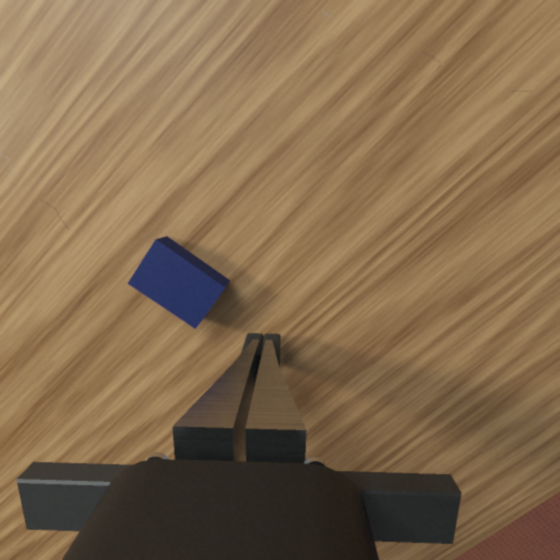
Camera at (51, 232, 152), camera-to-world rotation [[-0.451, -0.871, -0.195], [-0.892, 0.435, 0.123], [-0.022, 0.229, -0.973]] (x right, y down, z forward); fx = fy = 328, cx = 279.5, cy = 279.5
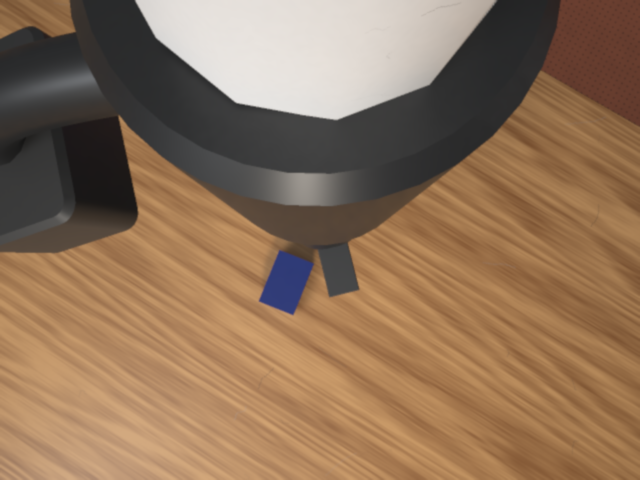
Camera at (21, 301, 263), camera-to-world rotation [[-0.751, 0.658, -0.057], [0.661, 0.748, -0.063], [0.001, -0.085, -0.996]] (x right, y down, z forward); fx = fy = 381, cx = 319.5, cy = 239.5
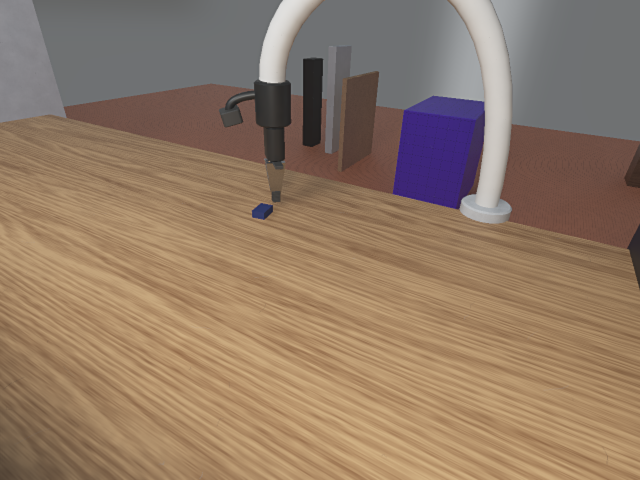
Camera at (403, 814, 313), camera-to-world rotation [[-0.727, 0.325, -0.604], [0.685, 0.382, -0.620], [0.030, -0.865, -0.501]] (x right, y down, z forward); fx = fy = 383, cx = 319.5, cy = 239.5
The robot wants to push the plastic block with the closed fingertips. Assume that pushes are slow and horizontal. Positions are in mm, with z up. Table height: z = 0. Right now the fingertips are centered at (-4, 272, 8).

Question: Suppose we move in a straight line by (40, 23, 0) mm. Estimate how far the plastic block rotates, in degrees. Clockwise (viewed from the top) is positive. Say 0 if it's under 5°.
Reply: 20

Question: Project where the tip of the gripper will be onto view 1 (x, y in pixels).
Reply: (179, 296)

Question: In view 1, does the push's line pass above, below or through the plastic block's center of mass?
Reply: Below it
